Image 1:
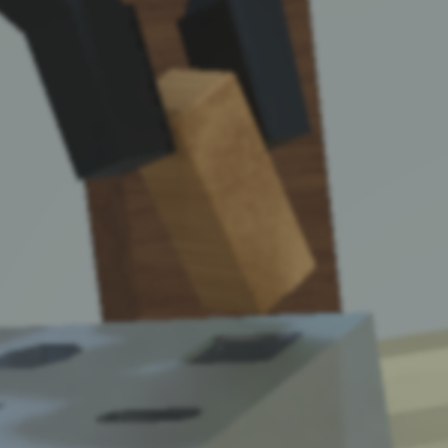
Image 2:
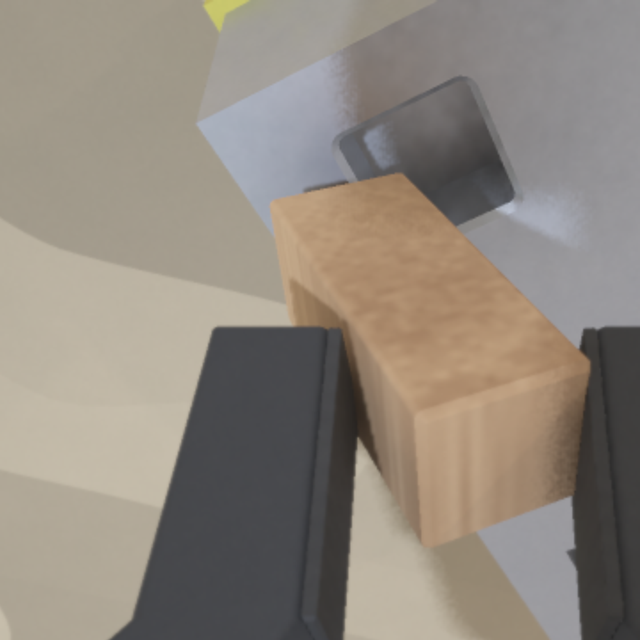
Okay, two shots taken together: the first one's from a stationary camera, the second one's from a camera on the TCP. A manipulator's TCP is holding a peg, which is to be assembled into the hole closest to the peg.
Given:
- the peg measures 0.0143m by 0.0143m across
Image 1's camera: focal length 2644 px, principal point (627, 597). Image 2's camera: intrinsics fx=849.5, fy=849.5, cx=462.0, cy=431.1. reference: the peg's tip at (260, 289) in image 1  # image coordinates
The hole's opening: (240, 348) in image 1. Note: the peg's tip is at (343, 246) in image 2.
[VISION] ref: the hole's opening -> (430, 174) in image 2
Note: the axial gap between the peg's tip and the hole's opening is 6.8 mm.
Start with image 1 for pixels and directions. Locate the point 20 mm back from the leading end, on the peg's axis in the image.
(214, 185)

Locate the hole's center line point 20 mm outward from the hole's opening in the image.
(220, 226)

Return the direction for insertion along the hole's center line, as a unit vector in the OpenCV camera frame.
[0.11, 0.93, 0.35]

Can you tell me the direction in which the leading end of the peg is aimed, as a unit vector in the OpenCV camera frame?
[0.29, 0.76, 0.58]

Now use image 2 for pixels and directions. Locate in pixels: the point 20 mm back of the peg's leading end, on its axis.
(419, 346)

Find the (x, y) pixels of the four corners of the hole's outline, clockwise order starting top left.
(335, 144), (466, 80), (519, 202), (399, 256)

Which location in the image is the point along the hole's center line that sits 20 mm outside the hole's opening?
(449, 274)

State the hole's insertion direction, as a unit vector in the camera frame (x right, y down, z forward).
[-0.12, -0.68, 0.72]

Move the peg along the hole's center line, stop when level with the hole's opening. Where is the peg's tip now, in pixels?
(342, 215)

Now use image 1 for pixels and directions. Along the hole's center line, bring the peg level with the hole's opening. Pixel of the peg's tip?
(266, 329)

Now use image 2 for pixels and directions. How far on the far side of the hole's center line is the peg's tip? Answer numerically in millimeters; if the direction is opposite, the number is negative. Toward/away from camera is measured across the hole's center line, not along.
4

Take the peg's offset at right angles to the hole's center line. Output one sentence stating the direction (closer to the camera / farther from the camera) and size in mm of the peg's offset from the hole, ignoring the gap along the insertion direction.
The peg is 4 mm farther from the camera.

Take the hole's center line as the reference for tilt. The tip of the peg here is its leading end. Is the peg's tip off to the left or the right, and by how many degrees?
The left, 19.2°

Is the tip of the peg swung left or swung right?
It's swung left.

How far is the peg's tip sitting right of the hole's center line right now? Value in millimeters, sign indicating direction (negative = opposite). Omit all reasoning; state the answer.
-10

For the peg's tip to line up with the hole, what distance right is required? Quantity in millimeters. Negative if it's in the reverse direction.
10

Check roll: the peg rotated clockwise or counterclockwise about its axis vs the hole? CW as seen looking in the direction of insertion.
Clockwise

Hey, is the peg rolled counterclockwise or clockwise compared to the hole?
Clockwise

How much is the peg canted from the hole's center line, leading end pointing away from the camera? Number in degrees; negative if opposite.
1.2

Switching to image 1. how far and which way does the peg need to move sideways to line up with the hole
5 mm left

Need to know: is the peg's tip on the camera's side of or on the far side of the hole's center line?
Far side

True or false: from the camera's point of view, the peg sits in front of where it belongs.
False
